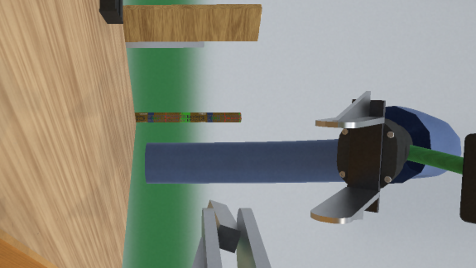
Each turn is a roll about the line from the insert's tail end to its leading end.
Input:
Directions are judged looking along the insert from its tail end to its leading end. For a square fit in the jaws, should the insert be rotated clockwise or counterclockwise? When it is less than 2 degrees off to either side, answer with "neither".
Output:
Counterclockwise
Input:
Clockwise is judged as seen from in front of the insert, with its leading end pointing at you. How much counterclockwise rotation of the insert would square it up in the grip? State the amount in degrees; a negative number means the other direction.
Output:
-18.7
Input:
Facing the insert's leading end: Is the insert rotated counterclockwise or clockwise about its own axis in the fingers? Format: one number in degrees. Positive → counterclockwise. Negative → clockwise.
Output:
18.7
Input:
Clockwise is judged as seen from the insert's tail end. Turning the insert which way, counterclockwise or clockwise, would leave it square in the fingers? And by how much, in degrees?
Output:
Counterclockwise, 18.7 degrees
